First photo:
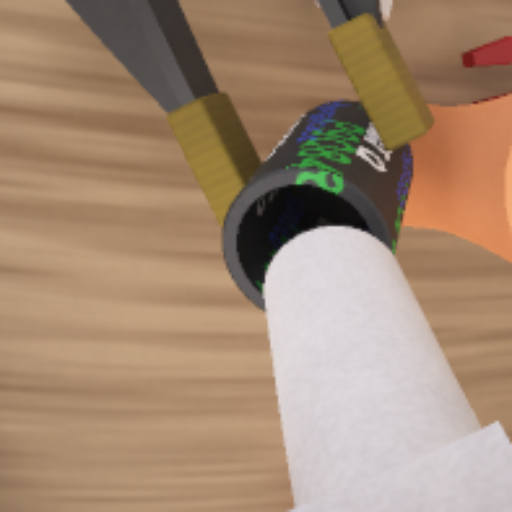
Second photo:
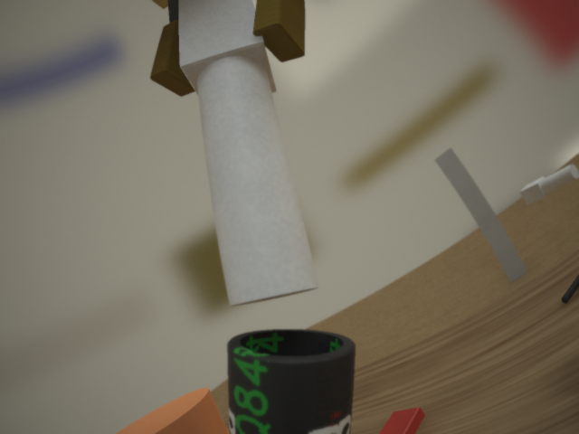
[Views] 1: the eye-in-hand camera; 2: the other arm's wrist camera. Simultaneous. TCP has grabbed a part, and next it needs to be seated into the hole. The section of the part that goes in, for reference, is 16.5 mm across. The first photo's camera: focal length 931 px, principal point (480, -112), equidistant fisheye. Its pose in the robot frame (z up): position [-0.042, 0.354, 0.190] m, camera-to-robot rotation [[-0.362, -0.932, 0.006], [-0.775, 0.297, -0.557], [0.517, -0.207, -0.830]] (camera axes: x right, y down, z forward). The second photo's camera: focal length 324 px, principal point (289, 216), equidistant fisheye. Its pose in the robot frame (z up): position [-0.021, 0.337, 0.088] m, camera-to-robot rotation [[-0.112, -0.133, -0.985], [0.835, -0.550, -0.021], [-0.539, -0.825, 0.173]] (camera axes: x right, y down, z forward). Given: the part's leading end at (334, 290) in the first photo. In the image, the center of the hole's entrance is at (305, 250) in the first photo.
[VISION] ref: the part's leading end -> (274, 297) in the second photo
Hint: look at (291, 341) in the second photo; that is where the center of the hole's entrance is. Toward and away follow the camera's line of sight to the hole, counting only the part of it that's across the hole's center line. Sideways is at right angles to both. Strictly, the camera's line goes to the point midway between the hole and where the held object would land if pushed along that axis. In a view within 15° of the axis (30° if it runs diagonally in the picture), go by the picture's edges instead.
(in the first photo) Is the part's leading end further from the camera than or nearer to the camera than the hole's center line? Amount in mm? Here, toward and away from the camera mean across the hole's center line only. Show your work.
The first photo: tip at (334, 290), hole at (305, 250)
The second photo: tip at (274, 297), hole at (291, 341)
Let g be the gap along the axis, d the offset away from the first photo's camera, and s the offset to the right in the first photo
s ≈ 5.1 mm
In the first photo it looks 2.8 mm out along the axis: 0.41 g + 0.91 d - 0.05 s = 2.8
In the second photo it looks 8.0 mm out along the axis: 0.97 g + 0.16 d + 0.19 s = 8.0
Solving: g = 7.2 mm, d = 0.1 mm
Final answer: 0.1 mm further
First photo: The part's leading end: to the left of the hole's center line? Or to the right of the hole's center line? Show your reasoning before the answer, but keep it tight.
Tip at (334, 290), hole at (305, 250)
Gap along the axis ≈ 7.2 mm
Pushed straight in, it lands at (342, 266)
Its miss has a component of 40.8 px to the right
Scale that way ≈ 8.05 px/mm
Offset = 40.8 / 8.05 = 5.1 mm
Final answer: right
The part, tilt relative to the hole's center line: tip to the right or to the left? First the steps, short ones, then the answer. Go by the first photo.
Tip at (334, 290)
30 mm back along its center line: (376, 424)
If it were straight, that would be at (285, 422)
The difference has a component of 84.5 px to the right
At about 11.37 px/mm, that's 84.5 / 11.37 = 7.4 mm
Its rear end leans asin(7.4 / 30) = 14° that way, so its tip points to the left
Final answer: left
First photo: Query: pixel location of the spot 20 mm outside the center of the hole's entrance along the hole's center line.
(271, 318)
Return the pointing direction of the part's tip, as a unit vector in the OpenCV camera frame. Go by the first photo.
[-0.27, 0.00, 0.96]
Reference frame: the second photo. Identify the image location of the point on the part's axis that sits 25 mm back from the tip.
(249, 172)
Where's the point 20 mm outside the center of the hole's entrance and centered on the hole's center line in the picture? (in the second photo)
(293, 225)
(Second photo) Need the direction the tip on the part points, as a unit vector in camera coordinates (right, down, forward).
[0.22, 0.94, -0.26]
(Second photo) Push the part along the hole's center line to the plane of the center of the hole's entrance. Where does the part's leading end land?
(274, 336)
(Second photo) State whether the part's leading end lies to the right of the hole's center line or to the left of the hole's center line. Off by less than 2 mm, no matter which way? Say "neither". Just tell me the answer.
left
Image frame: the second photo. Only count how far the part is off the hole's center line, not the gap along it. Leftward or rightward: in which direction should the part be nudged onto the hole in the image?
Rightward
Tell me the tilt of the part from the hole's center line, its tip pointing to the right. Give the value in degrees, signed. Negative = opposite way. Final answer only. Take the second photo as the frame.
13
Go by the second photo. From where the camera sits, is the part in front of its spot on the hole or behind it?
behind
